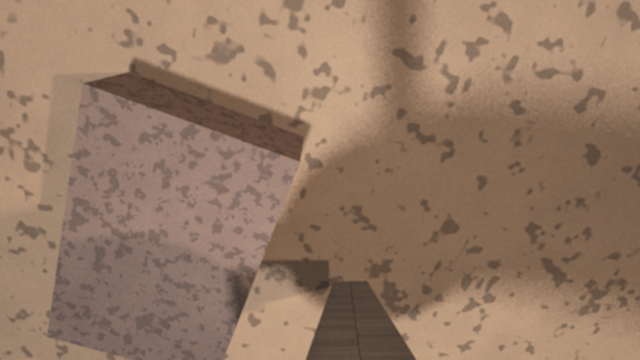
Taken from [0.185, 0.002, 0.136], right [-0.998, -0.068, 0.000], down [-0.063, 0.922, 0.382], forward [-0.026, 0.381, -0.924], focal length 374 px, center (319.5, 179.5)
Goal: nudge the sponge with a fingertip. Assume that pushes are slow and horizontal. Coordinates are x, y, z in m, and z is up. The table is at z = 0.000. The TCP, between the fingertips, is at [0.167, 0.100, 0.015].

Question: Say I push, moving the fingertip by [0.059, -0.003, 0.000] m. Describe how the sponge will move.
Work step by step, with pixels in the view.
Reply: The push goes from [349, 293] to [202, 280].
In the view, it goes mostly left.
The center of mass is at [175, 237].
The push's line passes below the center of mass.
Pushing left, below the center of mass, turns it clockwise.
Answer: It slides, and turns clockwise by about 20° (seen from above).

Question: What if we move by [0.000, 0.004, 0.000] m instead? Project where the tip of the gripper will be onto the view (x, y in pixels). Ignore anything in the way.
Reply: [348, 302]

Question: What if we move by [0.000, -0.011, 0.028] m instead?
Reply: [359, 324]
